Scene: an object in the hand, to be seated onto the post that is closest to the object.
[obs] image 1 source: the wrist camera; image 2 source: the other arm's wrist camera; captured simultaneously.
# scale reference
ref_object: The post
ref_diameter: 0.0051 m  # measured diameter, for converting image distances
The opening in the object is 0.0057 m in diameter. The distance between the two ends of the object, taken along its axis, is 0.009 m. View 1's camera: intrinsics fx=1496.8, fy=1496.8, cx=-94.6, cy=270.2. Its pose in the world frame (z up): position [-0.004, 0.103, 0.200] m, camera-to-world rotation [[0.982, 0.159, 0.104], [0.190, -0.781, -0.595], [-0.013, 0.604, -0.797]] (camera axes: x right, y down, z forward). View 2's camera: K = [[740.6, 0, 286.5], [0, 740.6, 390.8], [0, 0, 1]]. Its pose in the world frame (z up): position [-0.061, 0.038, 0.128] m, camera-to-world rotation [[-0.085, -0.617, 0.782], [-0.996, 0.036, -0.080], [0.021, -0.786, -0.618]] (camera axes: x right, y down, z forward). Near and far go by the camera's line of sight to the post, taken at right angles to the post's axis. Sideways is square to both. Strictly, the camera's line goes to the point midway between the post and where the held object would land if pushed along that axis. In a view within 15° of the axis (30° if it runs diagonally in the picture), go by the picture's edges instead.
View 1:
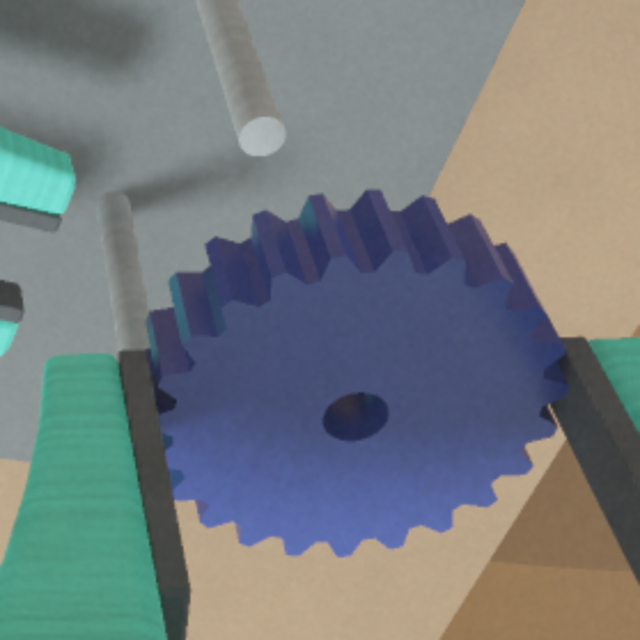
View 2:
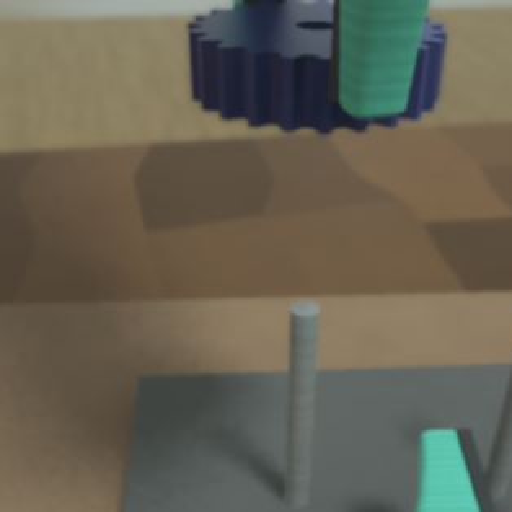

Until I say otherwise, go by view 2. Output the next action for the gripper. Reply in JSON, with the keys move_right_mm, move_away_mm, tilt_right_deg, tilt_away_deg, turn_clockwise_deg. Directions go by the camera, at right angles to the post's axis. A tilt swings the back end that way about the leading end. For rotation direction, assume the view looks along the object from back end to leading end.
{"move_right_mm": 0.0, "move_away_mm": 0.0, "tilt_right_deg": 0, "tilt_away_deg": 0, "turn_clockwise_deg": 0}
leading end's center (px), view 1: x=333, y=351
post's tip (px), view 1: x=262, y=136
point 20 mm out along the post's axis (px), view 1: x=297, y=243
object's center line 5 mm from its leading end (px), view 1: x=345, y=387
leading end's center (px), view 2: x=314, y=92
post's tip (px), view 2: x=304, y=308
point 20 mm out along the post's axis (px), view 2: x=309, y=200
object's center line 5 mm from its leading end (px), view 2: x=315, y=55
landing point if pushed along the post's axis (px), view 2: x=304, y=308
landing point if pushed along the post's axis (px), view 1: x=262, y=137

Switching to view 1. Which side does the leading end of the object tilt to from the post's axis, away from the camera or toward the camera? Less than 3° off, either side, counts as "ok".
ok
